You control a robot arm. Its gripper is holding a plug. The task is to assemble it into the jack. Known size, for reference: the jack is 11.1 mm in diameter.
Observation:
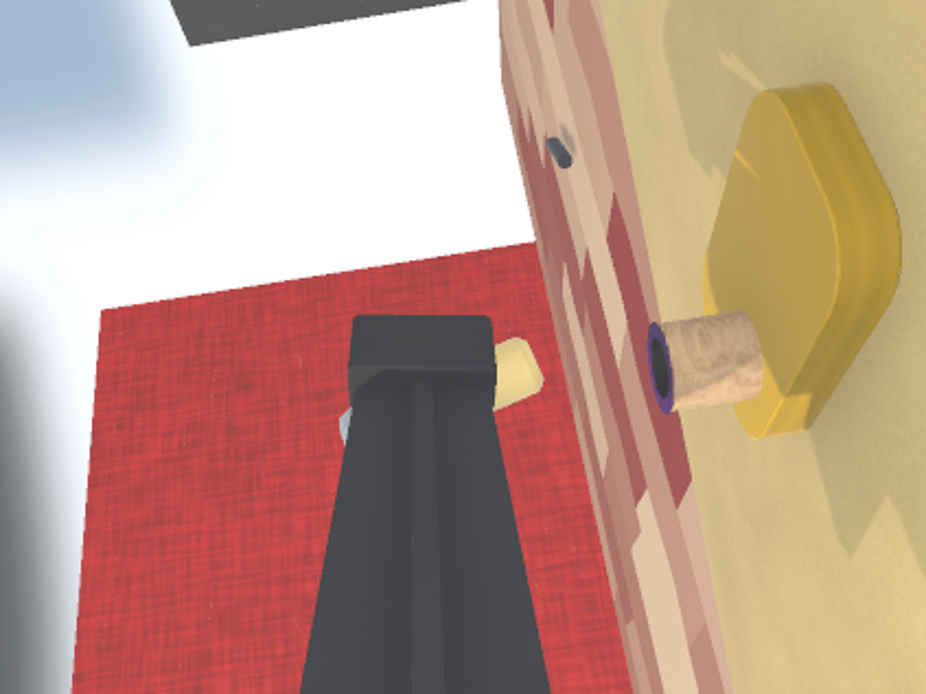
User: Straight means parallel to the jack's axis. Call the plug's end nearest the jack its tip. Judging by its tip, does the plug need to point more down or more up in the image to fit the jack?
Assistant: down

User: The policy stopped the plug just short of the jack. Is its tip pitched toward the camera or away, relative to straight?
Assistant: Its tip is pitched toward the camera.

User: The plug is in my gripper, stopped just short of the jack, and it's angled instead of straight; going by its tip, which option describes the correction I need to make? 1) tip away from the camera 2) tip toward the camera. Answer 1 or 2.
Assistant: 1

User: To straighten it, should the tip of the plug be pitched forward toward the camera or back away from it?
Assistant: The tip should be pitched back away from the camera.

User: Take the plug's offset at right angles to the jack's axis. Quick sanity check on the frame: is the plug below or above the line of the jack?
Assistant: Above

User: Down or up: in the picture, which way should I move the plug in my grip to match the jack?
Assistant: down

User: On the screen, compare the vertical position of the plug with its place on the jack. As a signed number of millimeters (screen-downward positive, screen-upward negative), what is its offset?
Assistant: -5 mm
